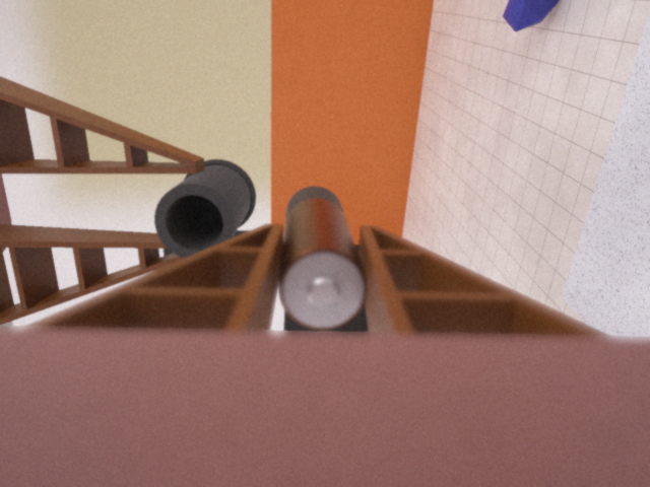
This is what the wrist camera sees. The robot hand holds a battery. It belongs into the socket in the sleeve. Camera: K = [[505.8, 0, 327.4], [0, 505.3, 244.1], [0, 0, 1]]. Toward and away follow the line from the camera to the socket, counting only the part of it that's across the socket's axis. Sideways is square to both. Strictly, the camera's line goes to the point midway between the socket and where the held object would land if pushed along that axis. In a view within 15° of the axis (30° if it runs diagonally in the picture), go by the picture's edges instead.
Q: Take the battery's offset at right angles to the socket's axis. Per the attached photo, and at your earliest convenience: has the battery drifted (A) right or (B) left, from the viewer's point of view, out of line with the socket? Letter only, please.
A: A
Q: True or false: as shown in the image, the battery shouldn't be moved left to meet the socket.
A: False
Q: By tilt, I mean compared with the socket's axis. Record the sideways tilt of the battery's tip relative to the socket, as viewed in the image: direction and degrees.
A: Left, 2°
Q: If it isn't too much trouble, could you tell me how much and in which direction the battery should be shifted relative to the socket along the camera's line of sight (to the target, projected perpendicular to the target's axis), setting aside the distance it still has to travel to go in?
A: 16.9 mm away from the camera
